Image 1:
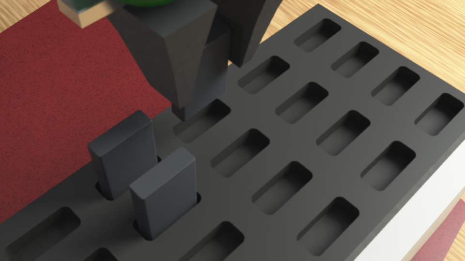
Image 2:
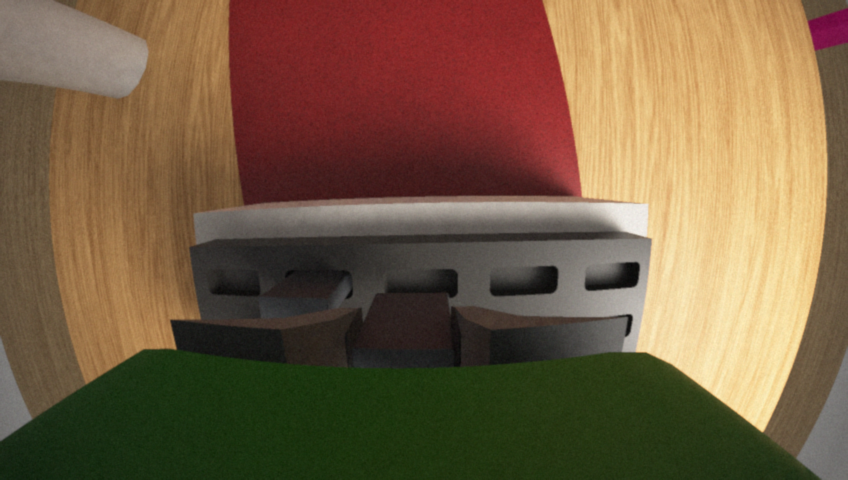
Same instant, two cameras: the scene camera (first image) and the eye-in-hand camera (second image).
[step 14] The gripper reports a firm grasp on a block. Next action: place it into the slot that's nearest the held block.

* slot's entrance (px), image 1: (201, 120)
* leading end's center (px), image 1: (199, 100)
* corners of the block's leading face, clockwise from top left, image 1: (170, 111), (214, 80), (226, 90), (183, 122)
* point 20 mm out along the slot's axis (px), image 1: (201, 92)
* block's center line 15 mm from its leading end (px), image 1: (199, 79)
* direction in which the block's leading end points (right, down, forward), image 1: [-0.06, 0.56, 0.83]
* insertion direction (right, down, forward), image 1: [-0.03, 0.61, 0.79]
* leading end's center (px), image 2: (411, 303)
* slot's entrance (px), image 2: (420, 284)
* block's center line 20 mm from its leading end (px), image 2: (408, 329)
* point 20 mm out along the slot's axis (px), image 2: (420, 300)
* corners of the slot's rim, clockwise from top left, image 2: (383, 269), (458, 268), (458, 297), (384, 299)
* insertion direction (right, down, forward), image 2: [0.01, -0.16, 0.99]
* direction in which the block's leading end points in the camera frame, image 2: [0.02, -0.21, 0.98]
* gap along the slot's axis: 18.2 mm
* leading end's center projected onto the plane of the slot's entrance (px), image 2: (413, 288)
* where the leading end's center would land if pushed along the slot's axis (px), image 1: (199, 125)
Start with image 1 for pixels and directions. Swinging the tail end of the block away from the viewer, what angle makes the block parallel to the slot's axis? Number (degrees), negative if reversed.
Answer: 3
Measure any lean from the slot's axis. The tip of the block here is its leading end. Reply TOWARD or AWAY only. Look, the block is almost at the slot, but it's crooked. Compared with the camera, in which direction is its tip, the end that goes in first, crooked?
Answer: AWAY
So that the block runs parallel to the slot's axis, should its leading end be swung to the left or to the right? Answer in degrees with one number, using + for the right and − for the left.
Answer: 1
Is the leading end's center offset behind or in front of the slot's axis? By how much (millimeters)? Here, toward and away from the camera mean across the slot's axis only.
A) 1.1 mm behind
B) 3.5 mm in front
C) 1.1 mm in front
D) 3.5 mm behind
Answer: B
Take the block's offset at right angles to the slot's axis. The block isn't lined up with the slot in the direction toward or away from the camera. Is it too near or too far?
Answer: Too near
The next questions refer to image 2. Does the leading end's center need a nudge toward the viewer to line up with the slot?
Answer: yes
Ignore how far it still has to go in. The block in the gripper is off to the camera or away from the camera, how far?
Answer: Away from the camera, 2.2 mm.
